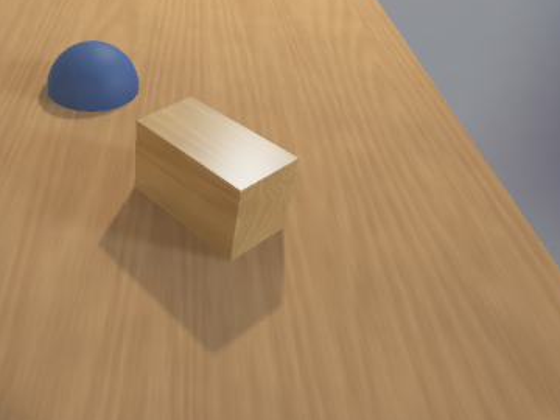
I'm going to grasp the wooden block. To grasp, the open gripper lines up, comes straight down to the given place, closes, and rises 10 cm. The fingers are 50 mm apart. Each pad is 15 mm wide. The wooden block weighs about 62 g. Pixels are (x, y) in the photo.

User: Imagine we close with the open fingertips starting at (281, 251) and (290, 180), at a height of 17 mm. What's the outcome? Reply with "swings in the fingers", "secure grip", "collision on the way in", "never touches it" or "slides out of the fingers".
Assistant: slides out of the fingers
